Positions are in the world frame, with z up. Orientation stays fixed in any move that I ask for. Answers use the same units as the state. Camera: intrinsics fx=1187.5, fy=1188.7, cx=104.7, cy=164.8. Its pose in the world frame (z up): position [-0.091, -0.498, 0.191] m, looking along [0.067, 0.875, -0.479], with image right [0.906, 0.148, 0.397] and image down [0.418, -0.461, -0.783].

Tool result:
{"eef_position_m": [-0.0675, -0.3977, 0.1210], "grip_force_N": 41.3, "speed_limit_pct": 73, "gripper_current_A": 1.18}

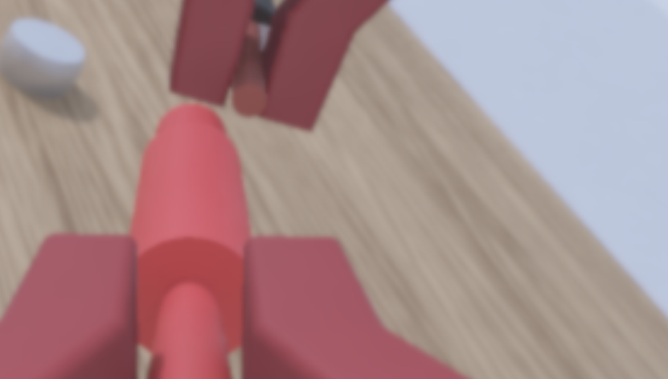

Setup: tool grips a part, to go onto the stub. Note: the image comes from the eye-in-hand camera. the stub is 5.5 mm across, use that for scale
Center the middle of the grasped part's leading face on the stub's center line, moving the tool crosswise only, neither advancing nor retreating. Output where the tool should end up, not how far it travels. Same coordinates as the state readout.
[-0.0616, -0.3967, 0.1296]
